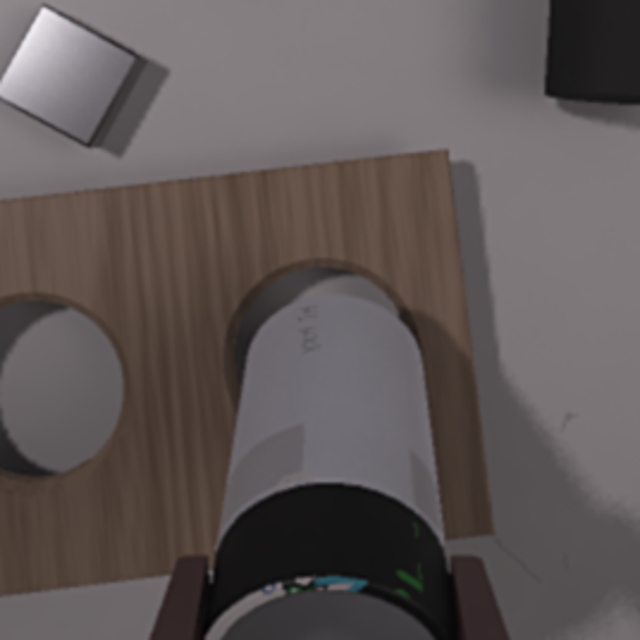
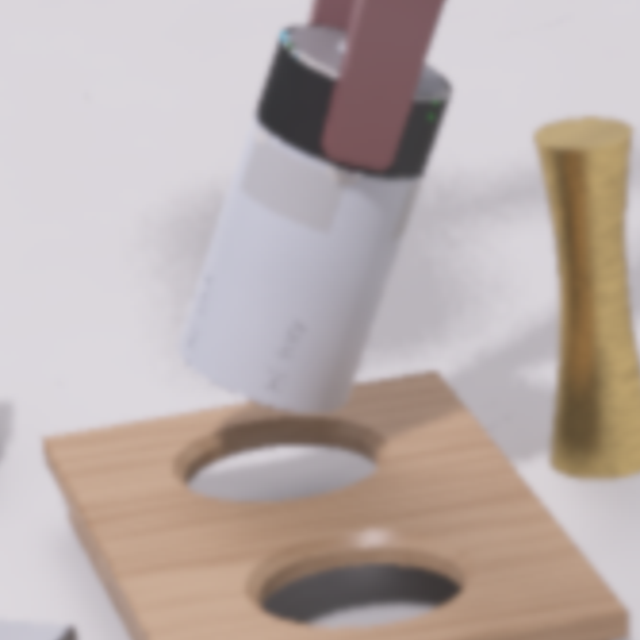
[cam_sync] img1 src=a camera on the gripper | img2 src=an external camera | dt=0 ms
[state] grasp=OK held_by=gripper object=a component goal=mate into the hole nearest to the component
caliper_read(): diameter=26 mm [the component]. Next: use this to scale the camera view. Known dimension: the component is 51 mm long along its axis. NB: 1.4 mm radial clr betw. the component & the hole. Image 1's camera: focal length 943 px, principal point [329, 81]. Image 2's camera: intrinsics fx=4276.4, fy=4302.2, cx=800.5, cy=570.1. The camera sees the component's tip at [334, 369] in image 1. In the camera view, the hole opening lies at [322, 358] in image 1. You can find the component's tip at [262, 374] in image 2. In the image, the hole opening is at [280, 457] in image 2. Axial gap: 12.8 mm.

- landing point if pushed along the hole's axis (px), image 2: [271, 454]
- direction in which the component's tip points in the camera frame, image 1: [0.02, -0.32, 0.95]
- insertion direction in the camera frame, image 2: [0.04, 0.91, 0.41]

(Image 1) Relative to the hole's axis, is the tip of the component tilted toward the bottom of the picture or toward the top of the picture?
up

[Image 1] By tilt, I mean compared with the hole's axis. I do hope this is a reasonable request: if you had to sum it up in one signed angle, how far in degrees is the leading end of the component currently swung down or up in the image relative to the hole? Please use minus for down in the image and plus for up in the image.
+23°

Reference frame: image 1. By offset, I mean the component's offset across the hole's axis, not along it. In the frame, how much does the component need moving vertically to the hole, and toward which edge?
1.2 mm, toward the bottom edge

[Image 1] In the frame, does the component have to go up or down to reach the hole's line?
It has to go down in the frame.
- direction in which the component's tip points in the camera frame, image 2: [-0.34, 0.88, 0.34]
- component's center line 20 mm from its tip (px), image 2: [304, 250]
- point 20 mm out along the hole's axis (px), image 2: [267, 330]
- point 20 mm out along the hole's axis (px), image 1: [323, 390]
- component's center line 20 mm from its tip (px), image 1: [332, 465]

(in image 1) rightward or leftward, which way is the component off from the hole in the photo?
rightward

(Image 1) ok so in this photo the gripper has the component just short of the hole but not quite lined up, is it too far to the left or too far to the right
too far to the right
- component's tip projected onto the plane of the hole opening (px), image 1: [332, 350]

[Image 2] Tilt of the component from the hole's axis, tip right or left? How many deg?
23° left

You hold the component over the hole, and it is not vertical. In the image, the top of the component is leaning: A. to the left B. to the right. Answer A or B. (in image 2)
B
